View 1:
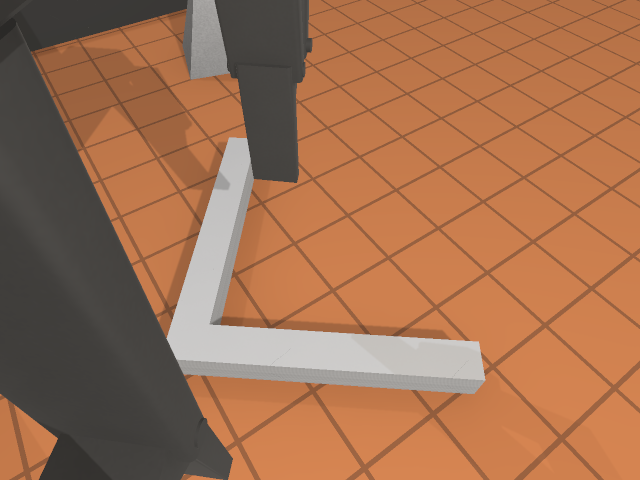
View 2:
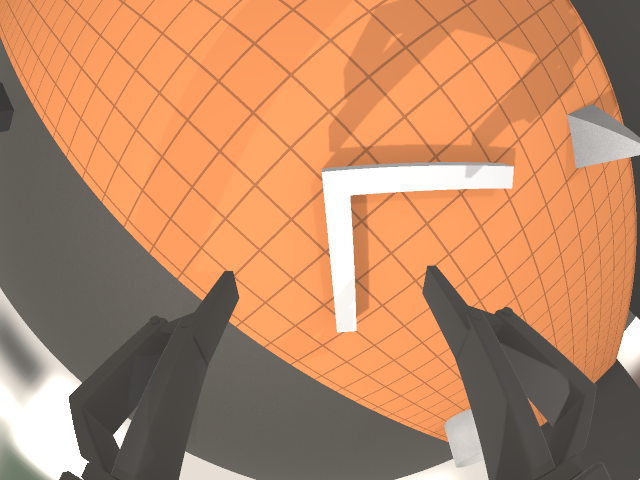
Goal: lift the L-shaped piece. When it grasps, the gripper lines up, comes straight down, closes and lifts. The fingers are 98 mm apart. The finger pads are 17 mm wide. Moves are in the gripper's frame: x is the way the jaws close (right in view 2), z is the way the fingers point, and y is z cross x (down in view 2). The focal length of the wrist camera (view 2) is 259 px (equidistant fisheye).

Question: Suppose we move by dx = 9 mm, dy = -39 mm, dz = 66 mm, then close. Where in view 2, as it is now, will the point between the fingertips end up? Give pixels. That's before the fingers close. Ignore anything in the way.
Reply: (340, 180)

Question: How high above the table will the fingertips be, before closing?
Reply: 14 mm

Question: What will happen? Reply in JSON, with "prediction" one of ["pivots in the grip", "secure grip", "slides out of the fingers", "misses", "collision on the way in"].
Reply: {"prediction": "collision on the way in"}
